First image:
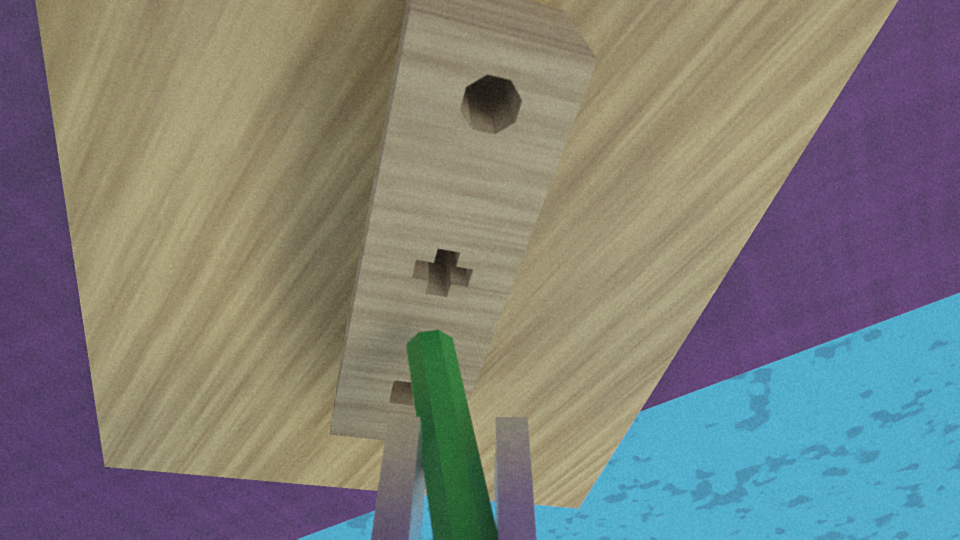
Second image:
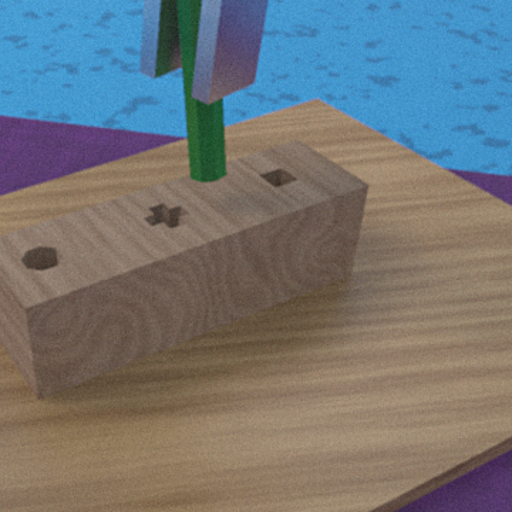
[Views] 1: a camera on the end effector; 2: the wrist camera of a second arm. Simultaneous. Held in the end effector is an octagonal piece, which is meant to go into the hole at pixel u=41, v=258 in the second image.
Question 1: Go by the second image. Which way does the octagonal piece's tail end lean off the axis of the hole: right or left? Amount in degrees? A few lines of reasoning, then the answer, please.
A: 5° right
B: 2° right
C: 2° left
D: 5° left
Leading end at (208, 174)
30 mm back along its center line: (199, 28)
If it were straight, that would be at (214, 31)
The difference has a component of 14.0 px left
At about 5.39 px/mm, that's 14.0 / 5.39 = 2.6 mm
Its tail end leans asin(2.6 / 30) = 5° that way, so its leading end points right
Answer: D
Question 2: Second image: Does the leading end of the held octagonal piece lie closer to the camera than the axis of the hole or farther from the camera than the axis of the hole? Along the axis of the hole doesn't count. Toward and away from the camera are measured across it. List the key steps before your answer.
The second image: leading end at (208, 174), hole at (41, 258)
The first image: leading end at (429, 347), hole at (491, 105)
Let g be the gap along the axis, d the offset away from the second image's camera, and s the offset to the right in the second image
s ≈ 34.6 mm
In the second image it looks 13.4 mm out along the axis: 0.82 g + 0.57 d - 0.08 s = 13.4
In the first image it looks -18.4 mm across the axis (right is positive): 0.56 d - 0.83 s = -18.4
Solving: g = 6.9 mm, d = 18.4 mm
Answer: farther
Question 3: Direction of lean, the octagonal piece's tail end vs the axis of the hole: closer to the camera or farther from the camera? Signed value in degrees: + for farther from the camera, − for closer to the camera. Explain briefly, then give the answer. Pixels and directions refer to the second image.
If it were straight, the octagonal piece would be seen about 60° from end-on
It's seen about 64° from end-on
Its tail end leans 64 - 60 = 4° farther from the camera, so its leading end points closer to the camera
Answer: +4
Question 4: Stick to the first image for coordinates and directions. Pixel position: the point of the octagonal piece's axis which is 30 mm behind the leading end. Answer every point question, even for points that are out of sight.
(460, 513)
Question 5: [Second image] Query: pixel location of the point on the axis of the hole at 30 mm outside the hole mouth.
(24, 118)
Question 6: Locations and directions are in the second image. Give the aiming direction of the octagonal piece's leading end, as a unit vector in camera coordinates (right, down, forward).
[0.14, 0.79, 0.59]
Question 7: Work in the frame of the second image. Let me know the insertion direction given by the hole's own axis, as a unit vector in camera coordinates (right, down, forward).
[0.05, 0.75, 0.66]
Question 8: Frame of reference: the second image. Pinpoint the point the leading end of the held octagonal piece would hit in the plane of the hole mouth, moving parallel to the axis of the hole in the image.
(206, 201)
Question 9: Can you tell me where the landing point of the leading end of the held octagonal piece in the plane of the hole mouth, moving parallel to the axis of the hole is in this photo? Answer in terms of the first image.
(429, 320)
